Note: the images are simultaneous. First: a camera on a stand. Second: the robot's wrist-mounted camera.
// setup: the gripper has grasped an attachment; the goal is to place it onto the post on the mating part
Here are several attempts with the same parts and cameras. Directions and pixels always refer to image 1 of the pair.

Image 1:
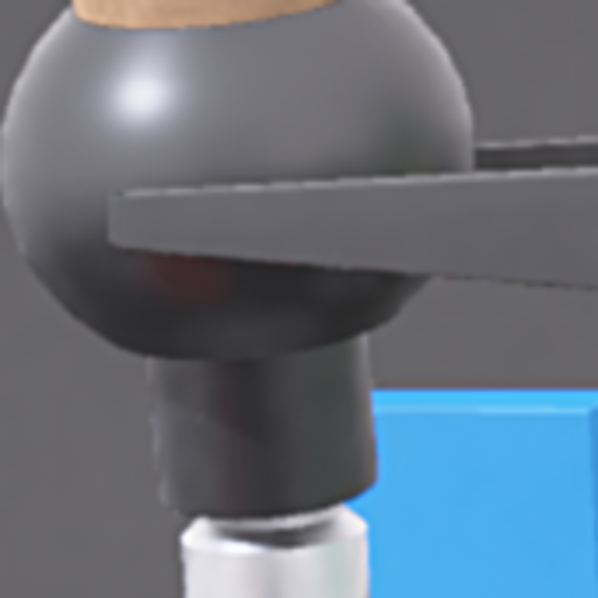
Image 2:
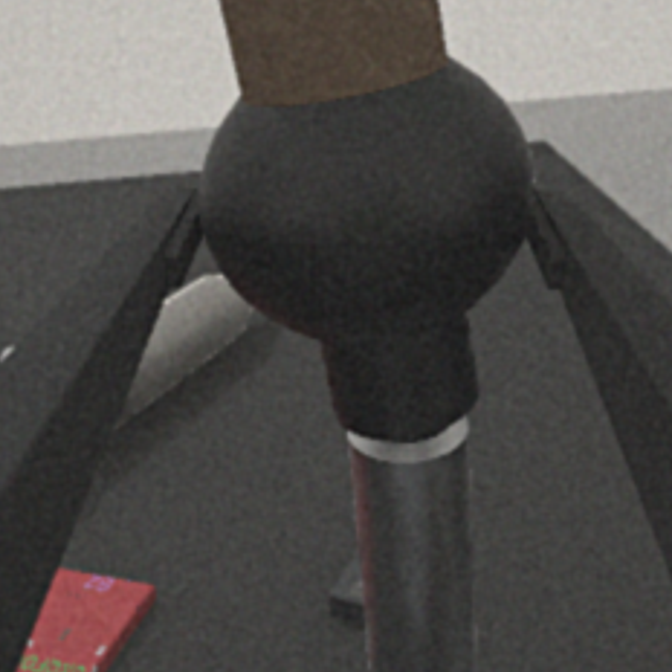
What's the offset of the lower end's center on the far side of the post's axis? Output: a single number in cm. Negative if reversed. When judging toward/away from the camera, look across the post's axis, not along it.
0.02
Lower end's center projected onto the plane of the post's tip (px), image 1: (272, 513)

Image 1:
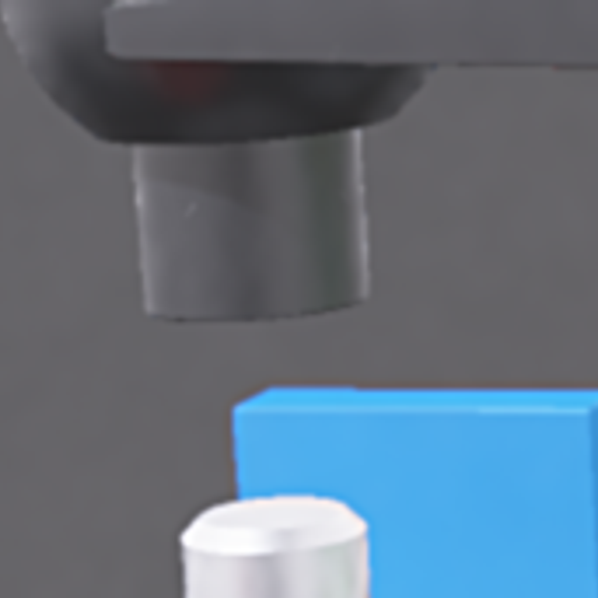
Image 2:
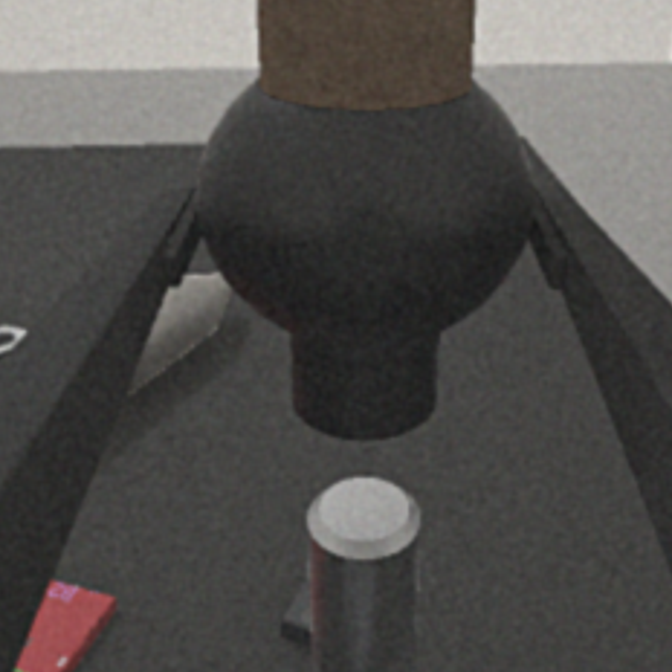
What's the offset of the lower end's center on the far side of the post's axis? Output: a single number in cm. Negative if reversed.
0.00
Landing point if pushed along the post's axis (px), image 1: (272, 513)
